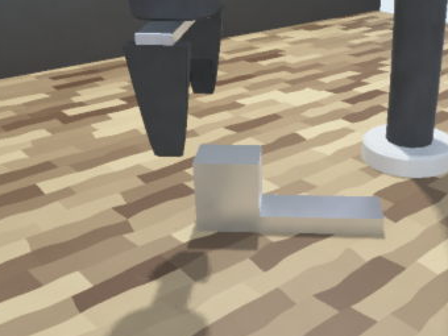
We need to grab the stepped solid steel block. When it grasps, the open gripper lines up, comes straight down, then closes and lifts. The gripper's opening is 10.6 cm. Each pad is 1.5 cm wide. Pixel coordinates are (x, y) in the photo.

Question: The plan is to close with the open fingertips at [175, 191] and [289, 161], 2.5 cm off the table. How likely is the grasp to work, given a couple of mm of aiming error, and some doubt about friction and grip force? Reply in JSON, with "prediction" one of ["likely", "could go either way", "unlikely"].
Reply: {"prediction": "unlikely"}
